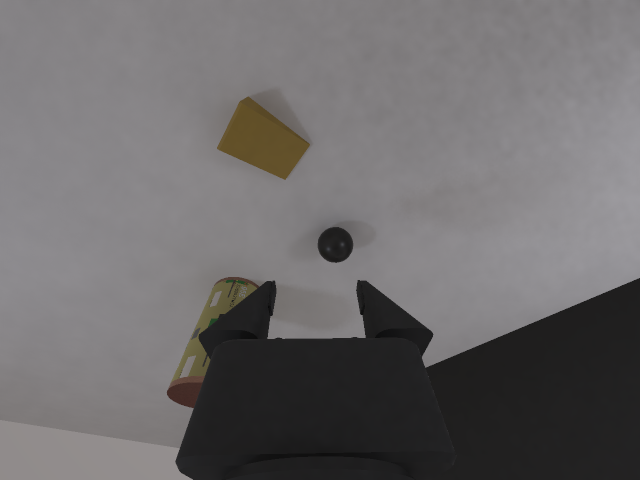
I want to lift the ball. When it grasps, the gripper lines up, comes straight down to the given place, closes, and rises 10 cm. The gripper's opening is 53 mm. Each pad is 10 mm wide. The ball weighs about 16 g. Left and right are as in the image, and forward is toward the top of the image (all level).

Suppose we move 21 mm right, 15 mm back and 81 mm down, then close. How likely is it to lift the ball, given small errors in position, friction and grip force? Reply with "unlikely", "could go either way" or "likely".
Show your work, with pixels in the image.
Open fingertips: [310, 231] and [365, 231]
Their height above the table: 23 mm
Way in: clear.
The fingers overlap it by 5 mm from their tips.
They only catch its edge, so the first finger pushes it aside.
Answer: unlikely

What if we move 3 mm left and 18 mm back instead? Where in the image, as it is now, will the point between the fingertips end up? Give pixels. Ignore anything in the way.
[312, 302]

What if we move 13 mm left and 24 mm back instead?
[299, 308]

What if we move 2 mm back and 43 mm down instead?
[316, 246]

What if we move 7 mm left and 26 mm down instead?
[306, 259]

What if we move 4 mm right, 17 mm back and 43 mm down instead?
[321, 259]

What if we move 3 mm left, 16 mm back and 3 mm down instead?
[312, 297]

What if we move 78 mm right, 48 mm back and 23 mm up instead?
[427, 354]

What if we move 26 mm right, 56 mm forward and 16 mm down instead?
[360, 196]
